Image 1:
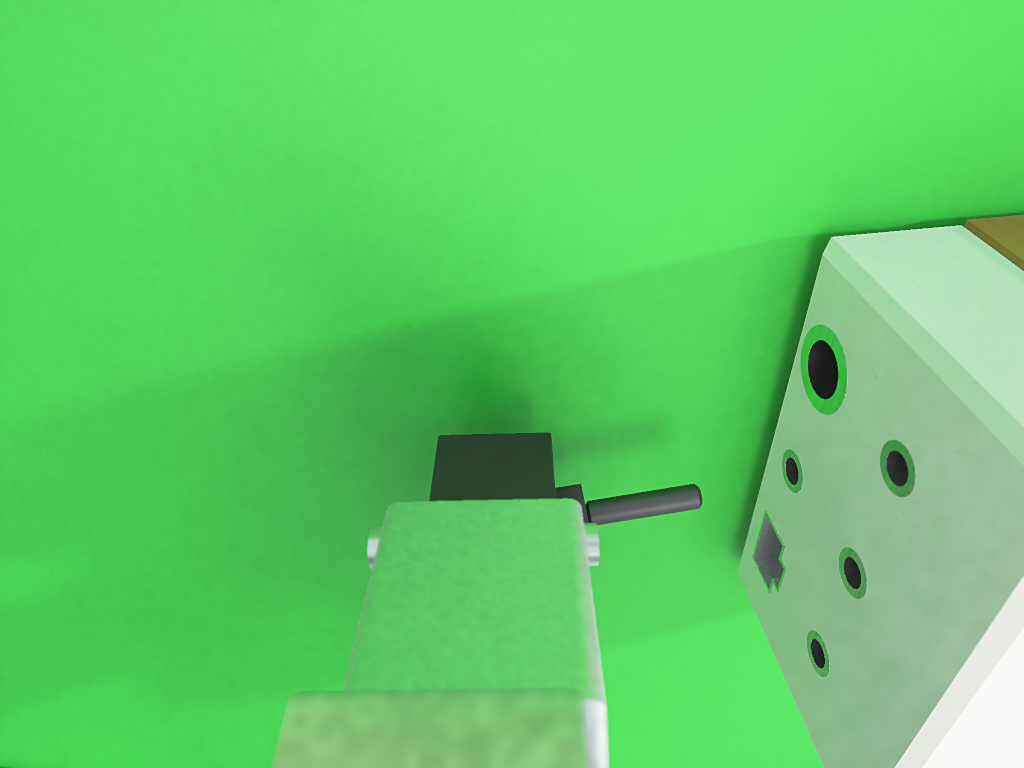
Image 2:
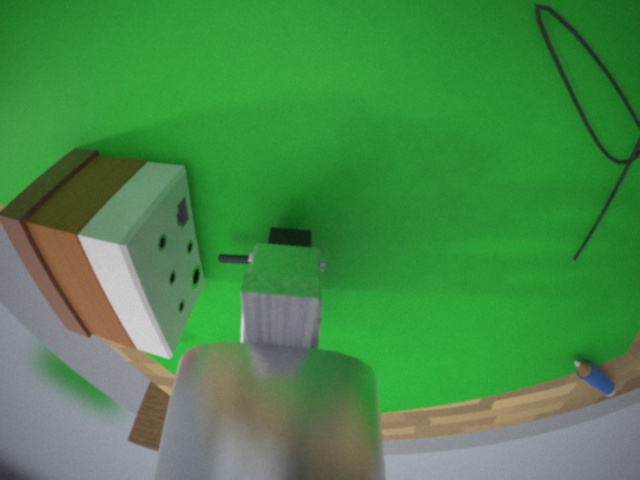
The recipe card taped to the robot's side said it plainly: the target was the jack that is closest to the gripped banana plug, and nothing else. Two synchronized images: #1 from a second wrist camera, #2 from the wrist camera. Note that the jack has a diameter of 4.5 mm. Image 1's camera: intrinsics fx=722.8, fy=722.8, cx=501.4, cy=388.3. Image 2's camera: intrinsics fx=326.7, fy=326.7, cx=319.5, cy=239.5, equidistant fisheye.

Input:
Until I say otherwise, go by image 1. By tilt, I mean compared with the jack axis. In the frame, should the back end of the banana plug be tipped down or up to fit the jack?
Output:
up
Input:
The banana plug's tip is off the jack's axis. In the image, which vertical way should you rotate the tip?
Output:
Down
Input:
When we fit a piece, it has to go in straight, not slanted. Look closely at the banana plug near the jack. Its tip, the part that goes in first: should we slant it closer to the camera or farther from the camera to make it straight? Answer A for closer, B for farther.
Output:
B
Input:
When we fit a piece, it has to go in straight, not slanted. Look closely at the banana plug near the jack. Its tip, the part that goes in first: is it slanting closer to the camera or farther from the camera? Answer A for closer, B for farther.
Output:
A
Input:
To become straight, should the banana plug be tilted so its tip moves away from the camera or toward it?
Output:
It should be tilted so its tip moves away from the camera.
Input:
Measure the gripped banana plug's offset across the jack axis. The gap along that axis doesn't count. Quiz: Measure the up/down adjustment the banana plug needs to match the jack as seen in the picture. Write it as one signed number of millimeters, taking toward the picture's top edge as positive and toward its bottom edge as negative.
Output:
+2 mm
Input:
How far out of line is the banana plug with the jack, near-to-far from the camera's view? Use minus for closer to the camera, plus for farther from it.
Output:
-2 mm
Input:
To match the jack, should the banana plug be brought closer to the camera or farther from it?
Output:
Farther
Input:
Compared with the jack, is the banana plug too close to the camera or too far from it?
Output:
Too close
